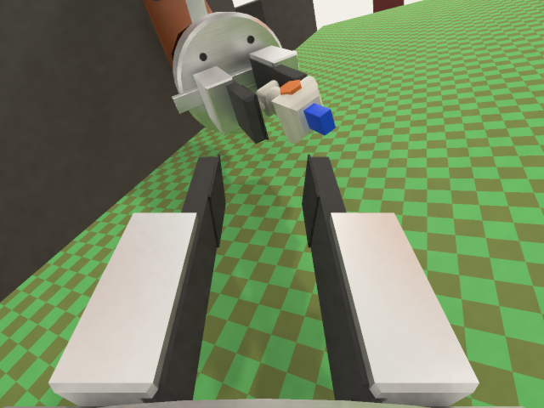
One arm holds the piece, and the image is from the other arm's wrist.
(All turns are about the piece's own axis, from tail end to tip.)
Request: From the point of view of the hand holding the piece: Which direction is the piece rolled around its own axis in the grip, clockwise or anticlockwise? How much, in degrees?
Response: 10° clockwise

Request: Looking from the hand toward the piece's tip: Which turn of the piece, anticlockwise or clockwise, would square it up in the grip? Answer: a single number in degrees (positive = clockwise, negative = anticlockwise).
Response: -10
